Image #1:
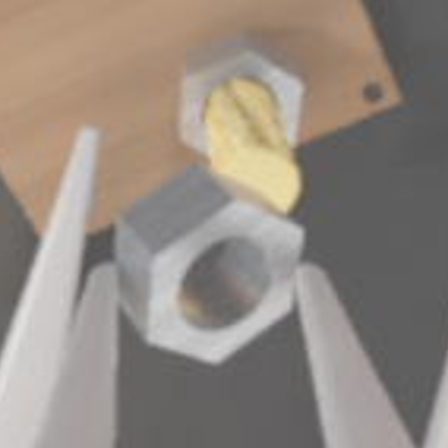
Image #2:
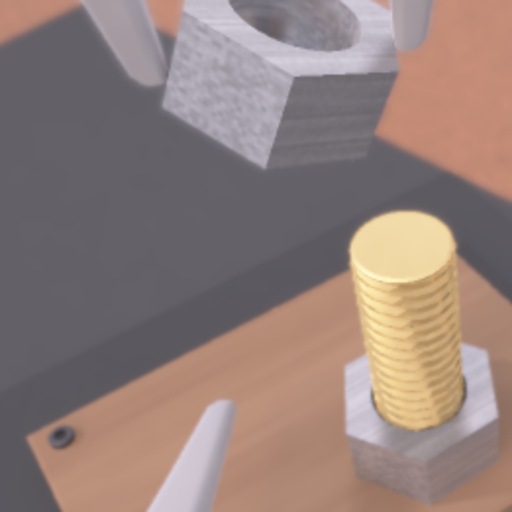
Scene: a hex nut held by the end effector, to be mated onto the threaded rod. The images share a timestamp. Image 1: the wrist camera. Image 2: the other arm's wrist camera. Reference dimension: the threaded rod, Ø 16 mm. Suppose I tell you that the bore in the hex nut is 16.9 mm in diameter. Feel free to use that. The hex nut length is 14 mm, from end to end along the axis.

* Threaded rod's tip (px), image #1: (258, 188)
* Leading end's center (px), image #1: (185, 241)
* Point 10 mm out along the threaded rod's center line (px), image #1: (264, 214)
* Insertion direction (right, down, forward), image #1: [0.00, -0.43, 0.90]
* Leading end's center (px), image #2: (268, 102)
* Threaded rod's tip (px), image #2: (401, 243)
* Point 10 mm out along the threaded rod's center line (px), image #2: (395, 191)
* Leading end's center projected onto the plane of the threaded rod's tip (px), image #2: (299, 242)
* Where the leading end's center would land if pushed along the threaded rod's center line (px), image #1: (179, 170)
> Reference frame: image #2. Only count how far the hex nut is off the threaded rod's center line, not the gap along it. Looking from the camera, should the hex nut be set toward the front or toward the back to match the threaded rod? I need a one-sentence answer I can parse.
It should be set toward the front.
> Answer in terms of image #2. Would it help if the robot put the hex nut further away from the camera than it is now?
No
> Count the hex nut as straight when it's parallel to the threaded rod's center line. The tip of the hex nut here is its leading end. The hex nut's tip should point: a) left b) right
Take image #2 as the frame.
b
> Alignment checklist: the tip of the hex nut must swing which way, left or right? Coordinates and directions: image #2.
right
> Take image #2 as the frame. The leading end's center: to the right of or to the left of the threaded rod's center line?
Left
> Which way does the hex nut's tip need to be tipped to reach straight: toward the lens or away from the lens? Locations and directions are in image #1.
Away from the lens, by 5°.
